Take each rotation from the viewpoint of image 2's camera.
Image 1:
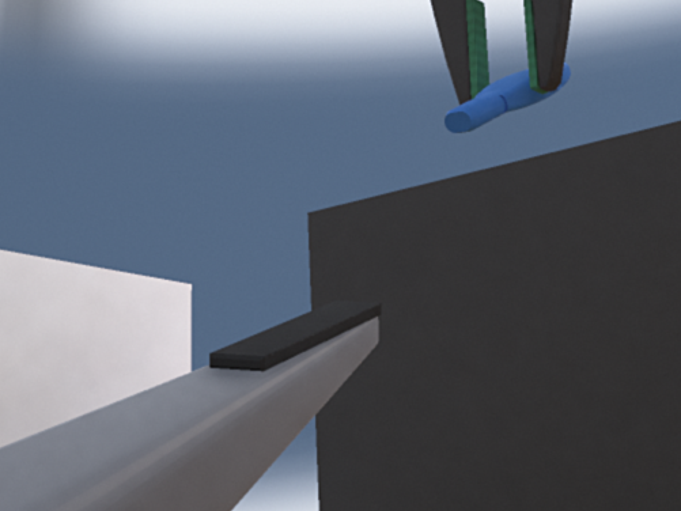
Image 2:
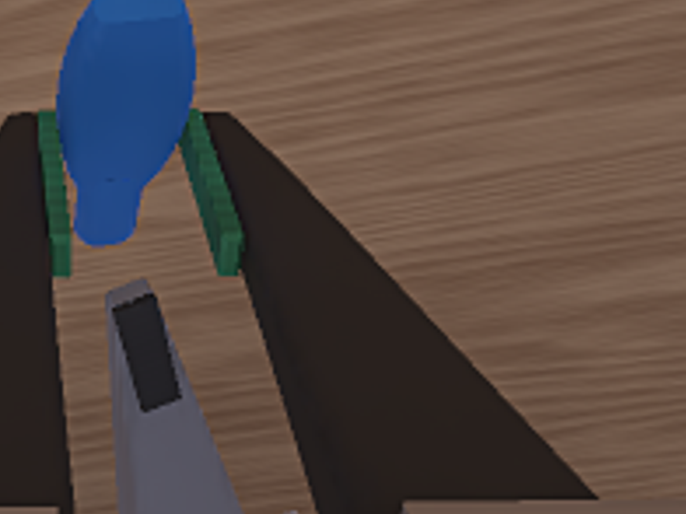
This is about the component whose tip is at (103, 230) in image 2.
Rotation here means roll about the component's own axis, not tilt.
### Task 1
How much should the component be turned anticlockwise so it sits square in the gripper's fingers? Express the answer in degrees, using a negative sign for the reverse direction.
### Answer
-7
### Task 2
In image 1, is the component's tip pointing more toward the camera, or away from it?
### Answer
Toward
